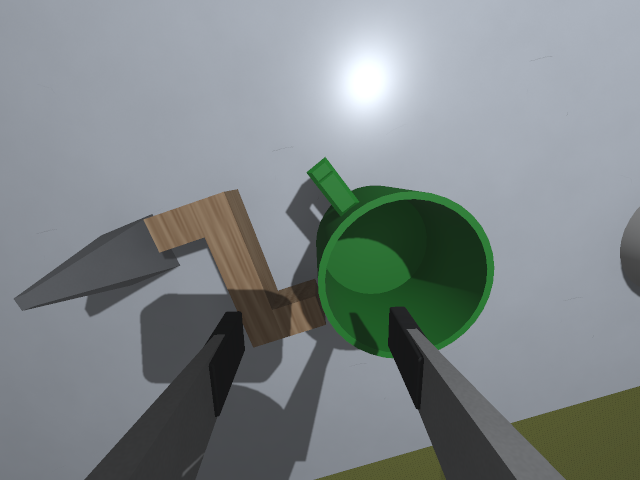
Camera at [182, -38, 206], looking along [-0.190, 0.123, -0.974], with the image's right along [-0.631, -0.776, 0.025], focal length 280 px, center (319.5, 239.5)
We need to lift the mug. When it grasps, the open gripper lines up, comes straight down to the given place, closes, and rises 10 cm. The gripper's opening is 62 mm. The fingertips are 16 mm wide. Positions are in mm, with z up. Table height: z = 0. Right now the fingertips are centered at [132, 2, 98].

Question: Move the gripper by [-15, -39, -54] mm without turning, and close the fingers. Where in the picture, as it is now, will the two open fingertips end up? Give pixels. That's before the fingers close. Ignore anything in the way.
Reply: [329, 263] and [431, 260]

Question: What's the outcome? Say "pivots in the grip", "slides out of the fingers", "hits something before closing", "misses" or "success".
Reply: hits something before closing
